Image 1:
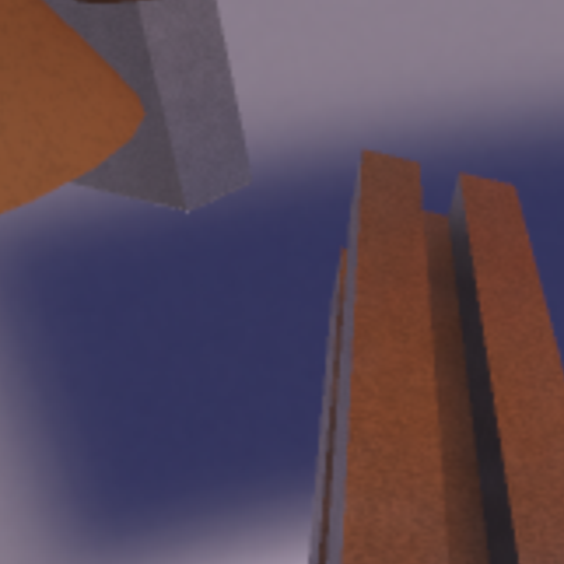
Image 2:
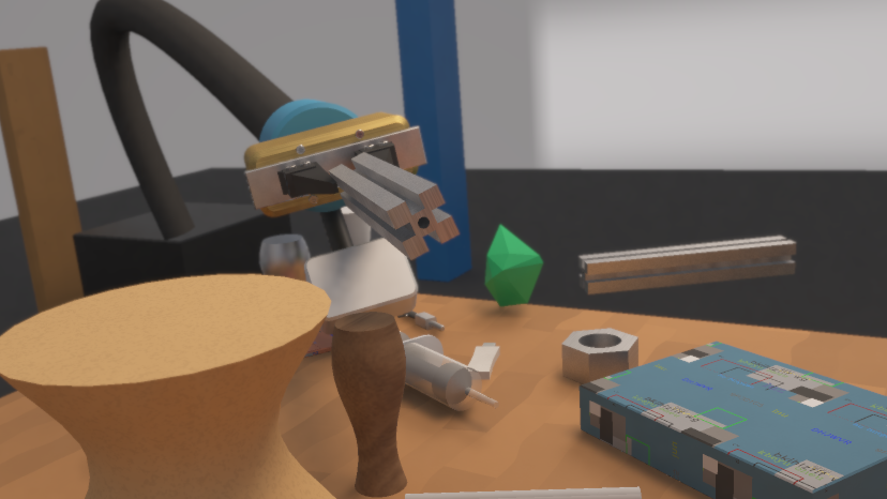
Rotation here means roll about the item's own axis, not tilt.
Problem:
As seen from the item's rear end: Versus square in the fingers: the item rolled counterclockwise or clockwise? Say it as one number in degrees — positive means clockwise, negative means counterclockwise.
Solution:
12.8
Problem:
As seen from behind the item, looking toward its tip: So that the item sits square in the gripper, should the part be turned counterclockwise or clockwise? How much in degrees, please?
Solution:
12.8° counterclockwise
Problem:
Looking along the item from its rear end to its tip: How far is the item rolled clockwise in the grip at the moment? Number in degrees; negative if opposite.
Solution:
12.8
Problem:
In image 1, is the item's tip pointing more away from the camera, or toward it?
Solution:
Away
